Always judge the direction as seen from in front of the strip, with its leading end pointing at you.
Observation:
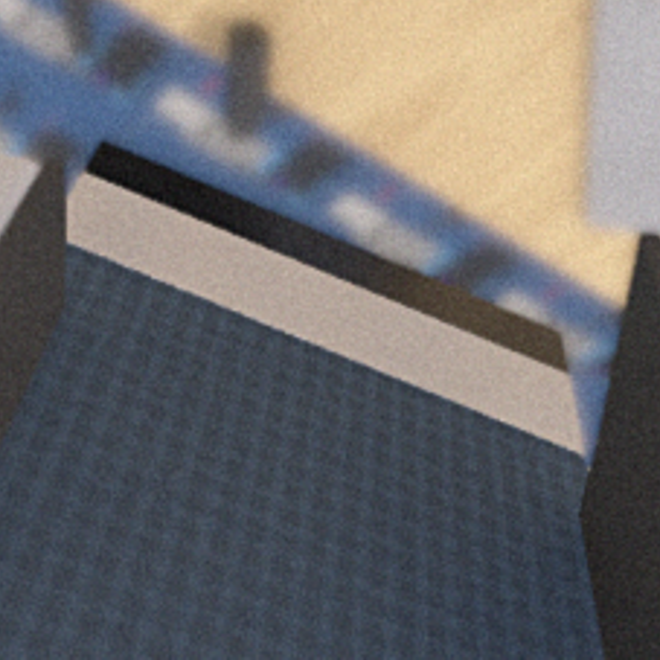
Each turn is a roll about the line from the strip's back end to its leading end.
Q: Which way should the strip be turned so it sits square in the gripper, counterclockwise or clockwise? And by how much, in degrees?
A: 18° clockwise
